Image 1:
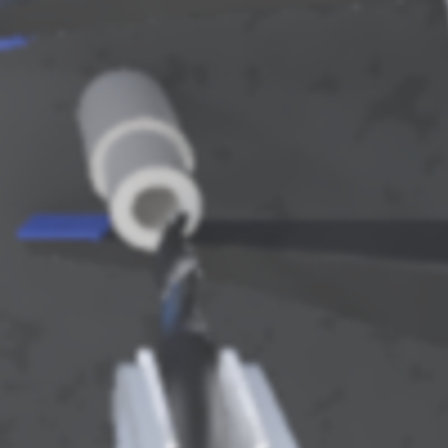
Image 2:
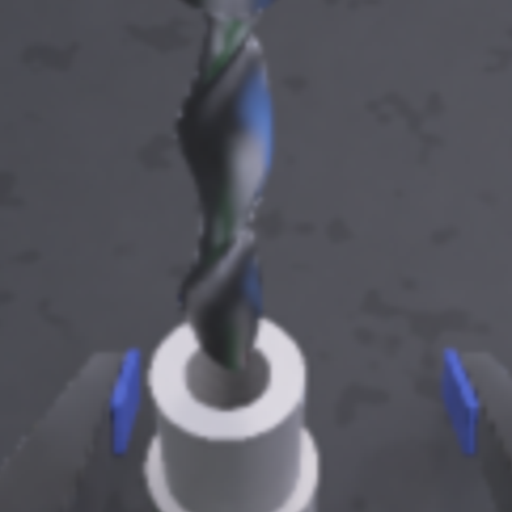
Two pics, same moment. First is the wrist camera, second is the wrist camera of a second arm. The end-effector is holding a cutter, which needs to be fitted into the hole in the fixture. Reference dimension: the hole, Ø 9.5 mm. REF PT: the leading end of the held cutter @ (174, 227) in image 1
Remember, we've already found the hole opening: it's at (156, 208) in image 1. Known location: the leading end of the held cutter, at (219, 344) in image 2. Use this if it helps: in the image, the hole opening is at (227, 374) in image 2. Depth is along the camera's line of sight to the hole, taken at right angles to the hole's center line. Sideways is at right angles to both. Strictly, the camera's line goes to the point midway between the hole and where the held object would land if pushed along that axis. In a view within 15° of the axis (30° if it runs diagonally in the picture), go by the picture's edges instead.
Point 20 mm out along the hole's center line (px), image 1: (172, 259)
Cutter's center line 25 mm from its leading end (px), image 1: (182, 296)
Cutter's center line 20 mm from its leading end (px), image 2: (222, 198)
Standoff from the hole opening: 8.4 mm
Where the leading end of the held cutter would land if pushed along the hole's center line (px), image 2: (221, 389)
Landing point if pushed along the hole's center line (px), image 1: (167, 207)

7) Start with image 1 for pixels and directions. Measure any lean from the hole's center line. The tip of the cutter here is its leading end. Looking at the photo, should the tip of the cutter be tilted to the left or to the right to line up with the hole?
To the left.

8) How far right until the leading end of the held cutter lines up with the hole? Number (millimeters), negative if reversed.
-2.0

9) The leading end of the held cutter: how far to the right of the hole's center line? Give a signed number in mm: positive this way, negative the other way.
2.0

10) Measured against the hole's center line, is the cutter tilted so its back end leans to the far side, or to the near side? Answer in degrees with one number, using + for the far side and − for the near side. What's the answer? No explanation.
-3

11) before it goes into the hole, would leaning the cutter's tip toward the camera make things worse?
no

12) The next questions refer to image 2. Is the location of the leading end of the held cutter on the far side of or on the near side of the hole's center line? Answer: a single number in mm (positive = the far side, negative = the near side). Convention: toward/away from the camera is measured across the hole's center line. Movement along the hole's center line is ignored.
-1.9

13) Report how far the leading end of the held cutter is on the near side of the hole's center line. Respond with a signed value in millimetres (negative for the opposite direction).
1.9

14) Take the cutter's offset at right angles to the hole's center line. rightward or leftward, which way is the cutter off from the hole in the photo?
leftward
